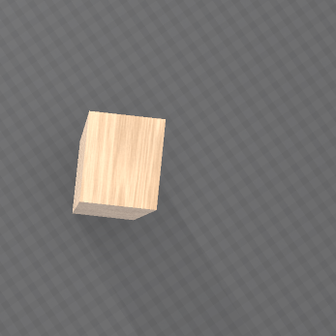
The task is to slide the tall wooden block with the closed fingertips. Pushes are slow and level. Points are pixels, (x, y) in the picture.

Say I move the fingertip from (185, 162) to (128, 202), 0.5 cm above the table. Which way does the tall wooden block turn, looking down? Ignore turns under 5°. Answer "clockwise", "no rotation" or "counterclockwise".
clockwise
